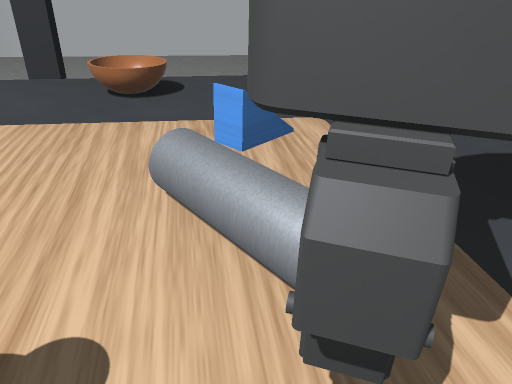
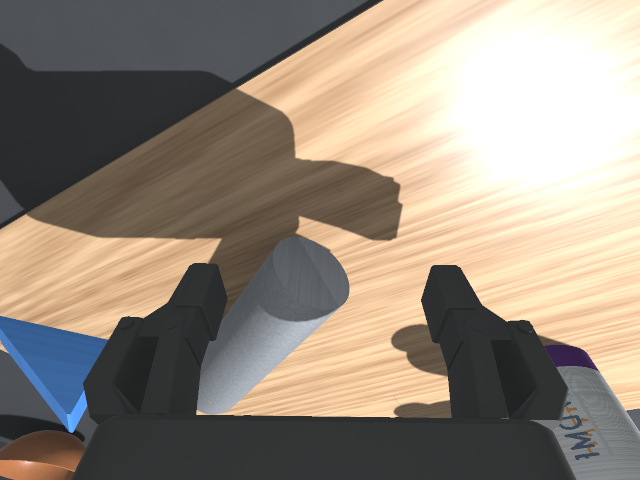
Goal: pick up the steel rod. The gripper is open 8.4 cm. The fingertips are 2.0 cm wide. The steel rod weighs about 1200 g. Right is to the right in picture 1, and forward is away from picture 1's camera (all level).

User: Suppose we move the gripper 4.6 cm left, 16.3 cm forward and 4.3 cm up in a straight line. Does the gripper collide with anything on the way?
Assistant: No.
